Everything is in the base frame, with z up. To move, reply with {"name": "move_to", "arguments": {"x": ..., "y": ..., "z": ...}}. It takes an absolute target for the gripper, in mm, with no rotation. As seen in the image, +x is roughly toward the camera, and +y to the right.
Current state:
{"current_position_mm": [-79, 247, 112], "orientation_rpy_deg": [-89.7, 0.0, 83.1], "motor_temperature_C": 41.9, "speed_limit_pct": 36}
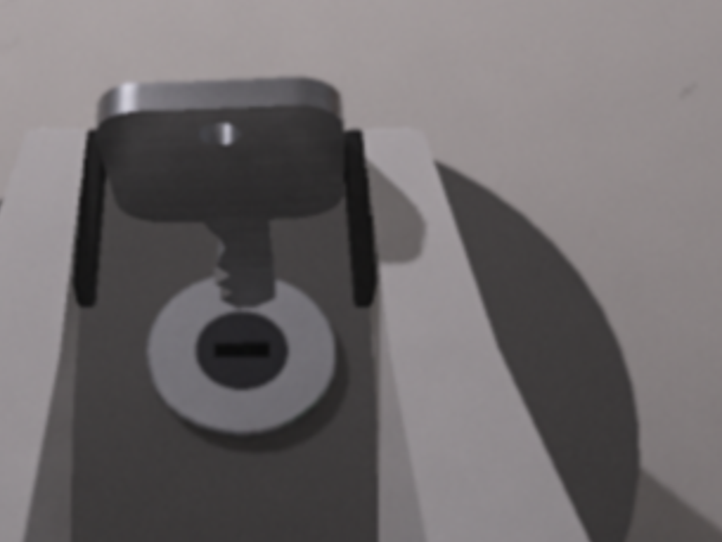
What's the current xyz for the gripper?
[-79, 247, 112]
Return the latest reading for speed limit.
36%
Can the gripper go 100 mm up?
{"name": "move_to", "arguments": {"x": -79, "y": 247, "z": 212}}
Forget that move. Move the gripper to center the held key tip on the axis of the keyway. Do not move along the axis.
{"name": "move_to", "arguments": {"x": -85, "y": 248, "z": 112}}
